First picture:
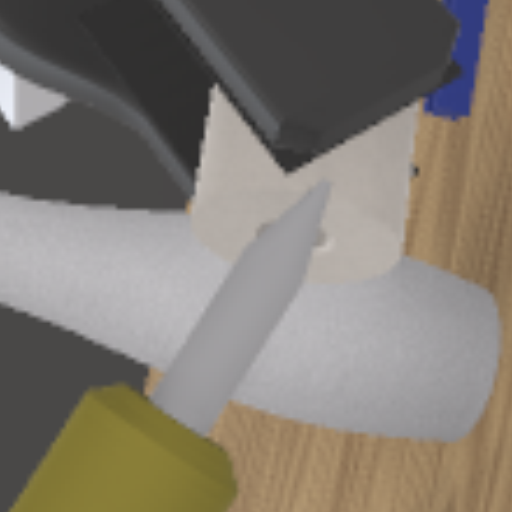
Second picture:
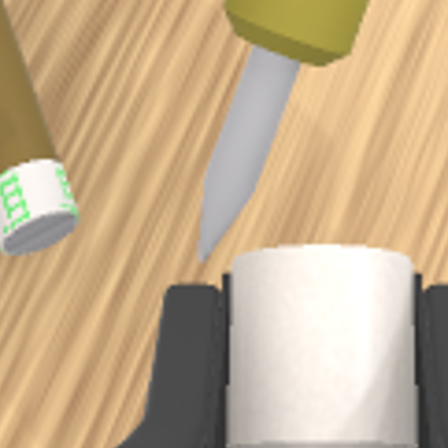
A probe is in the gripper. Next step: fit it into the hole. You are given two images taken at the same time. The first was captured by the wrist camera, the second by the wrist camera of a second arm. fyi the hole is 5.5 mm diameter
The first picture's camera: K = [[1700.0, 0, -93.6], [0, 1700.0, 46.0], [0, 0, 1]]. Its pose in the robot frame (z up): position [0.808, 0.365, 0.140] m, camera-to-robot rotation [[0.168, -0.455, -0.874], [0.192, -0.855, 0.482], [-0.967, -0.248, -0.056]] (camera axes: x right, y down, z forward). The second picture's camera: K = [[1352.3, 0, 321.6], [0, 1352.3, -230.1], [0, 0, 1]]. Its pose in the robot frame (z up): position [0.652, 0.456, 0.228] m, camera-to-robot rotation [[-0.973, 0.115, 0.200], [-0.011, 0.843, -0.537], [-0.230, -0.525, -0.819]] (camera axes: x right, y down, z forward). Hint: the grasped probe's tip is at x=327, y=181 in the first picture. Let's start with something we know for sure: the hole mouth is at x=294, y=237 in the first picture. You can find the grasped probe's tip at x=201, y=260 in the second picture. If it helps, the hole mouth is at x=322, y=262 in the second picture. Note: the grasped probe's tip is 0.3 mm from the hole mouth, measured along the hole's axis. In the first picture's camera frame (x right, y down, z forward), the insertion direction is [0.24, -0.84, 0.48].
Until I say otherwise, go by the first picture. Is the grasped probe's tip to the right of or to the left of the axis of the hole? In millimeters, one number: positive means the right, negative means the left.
2

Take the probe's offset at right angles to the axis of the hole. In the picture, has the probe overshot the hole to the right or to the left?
It has overshot to the right.

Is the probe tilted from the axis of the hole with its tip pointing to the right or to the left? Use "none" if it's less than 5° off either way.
right

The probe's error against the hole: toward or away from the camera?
Toward

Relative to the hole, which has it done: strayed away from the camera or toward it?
toward

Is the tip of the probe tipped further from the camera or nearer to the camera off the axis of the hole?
nearer

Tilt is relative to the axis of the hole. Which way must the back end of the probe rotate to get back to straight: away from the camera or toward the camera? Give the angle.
Toward the camera, 20°
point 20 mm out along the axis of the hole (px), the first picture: x=261, y=471
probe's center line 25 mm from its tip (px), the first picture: x=151, y=458
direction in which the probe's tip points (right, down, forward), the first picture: [0.55, -0.83, 0.05]
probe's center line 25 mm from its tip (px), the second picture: x=291, y=14
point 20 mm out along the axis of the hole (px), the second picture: x=322, y=59
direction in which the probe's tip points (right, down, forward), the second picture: [-0.35, 0.93, -0.10]
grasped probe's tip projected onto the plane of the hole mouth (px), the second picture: x=200, y=264
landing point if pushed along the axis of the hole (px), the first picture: x=328, y=177
